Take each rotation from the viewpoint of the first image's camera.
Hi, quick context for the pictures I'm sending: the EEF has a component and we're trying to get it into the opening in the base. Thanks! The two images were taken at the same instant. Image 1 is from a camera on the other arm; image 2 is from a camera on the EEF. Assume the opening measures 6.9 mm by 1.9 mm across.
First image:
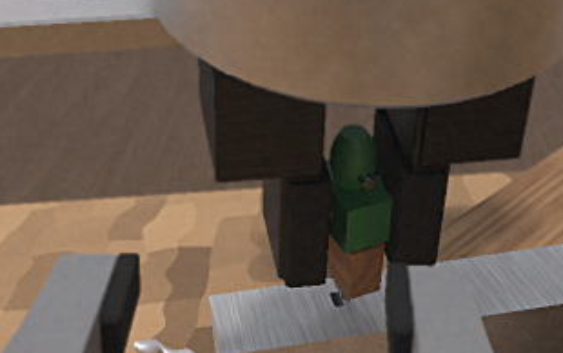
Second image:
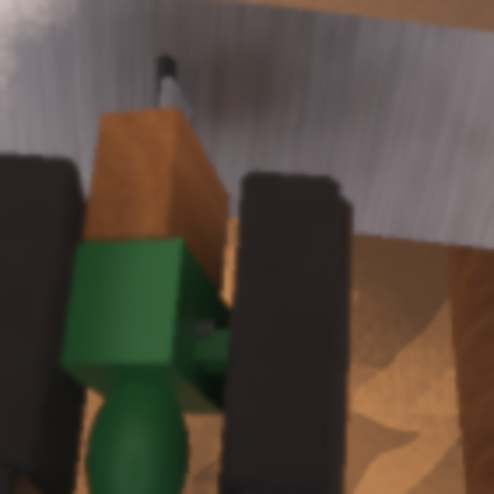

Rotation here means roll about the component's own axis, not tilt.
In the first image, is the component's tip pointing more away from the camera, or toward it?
Away
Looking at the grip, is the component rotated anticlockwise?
Yes
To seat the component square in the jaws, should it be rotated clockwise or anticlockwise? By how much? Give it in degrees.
16° clockwise
